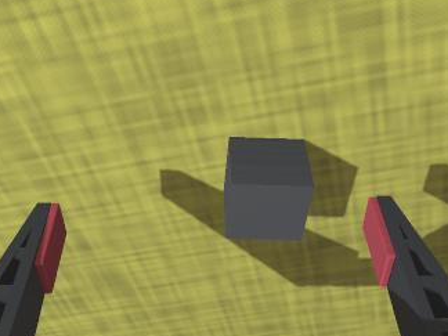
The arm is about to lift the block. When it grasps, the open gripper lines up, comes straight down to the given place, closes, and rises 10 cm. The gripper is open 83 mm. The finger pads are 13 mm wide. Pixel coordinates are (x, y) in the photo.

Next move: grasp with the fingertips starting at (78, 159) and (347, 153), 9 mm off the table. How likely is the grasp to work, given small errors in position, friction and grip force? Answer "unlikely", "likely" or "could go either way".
could go either way
